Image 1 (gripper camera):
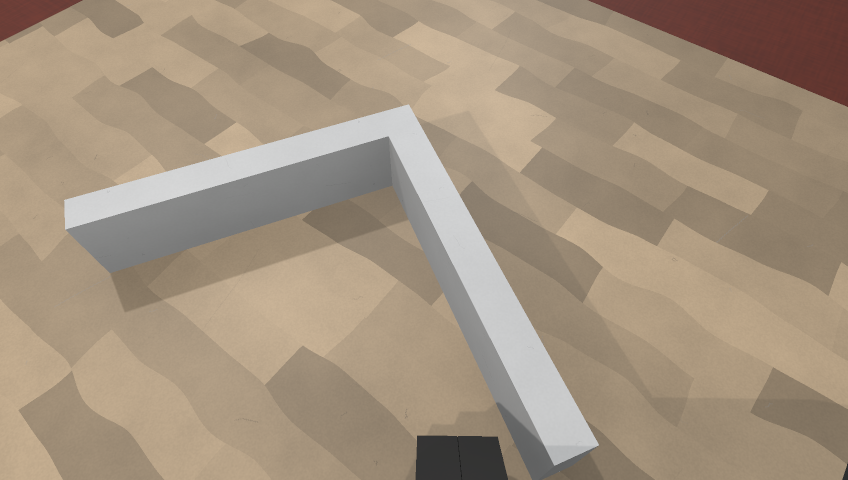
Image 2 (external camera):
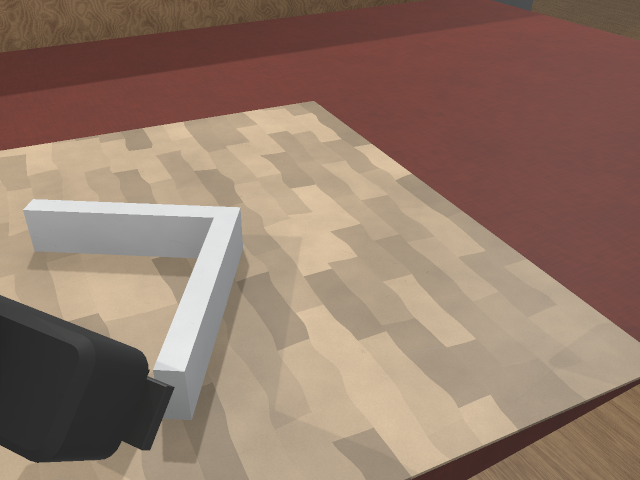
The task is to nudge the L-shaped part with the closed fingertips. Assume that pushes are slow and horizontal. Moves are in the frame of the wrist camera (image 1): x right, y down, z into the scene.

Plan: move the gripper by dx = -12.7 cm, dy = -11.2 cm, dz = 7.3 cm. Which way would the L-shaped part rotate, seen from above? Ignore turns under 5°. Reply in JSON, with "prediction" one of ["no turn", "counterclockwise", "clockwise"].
{"prediction": "clockwise"}

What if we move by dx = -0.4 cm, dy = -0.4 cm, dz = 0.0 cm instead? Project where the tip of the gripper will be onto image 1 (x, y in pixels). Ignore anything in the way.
(444, 444)

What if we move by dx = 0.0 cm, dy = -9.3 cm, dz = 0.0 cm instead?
(456, 162)
